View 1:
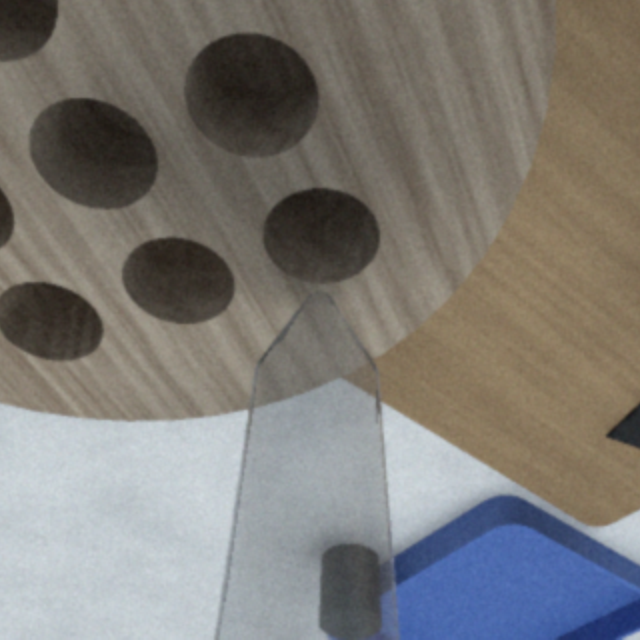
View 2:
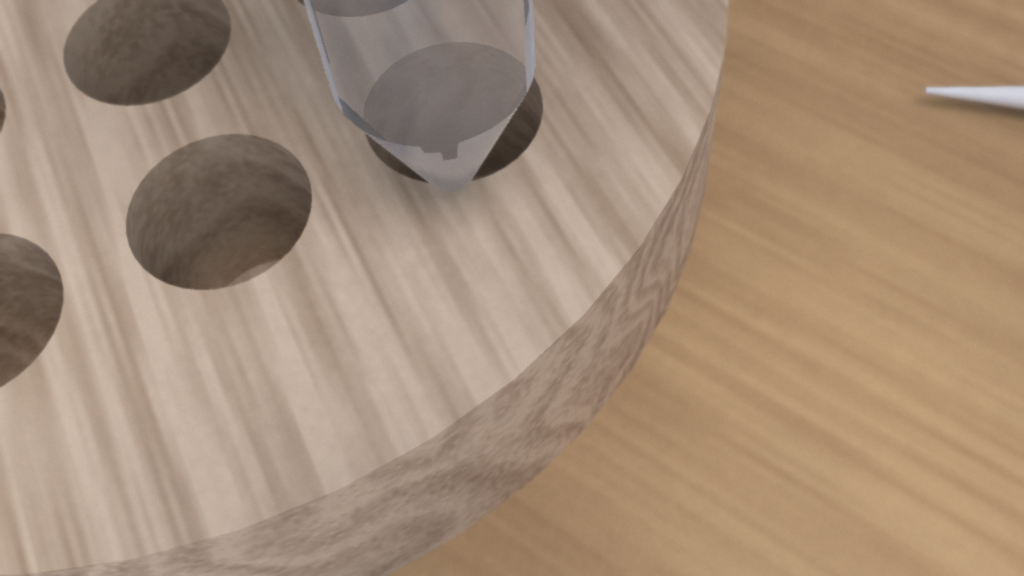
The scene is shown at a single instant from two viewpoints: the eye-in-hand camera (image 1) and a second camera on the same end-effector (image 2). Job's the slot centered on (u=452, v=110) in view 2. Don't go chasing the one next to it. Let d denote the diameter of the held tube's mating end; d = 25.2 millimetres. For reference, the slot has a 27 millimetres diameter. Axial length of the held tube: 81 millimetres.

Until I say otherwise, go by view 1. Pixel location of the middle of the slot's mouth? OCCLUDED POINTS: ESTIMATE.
[321, 238]
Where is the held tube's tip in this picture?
[319, 301]
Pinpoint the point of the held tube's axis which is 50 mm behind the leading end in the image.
[311, 519]
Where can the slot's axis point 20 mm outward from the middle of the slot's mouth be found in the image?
[317, 298]
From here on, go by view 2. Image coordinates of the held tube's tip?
[451, 173]
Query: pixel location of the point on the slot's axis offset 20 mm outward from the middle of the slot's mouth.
[435, 14]
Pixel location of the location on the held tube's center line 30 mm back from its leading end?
[424, 20]
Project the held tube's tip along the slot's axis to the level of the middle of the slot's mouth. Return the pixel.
[454, 192]
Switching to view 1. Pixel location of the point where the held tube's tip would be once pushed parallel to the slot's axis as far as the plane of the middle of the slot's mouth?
[320, 288]
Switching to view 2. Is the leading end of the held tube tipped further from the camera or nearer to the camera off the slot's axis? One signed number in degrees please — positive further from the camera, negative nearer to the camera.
0
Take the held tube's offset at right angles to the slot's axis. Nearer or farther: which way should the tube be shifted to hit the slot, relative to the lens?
Farther
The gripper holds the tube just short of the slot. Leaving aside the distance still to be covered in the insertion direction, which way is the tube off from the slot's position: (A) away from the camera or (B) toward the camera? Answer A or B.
B
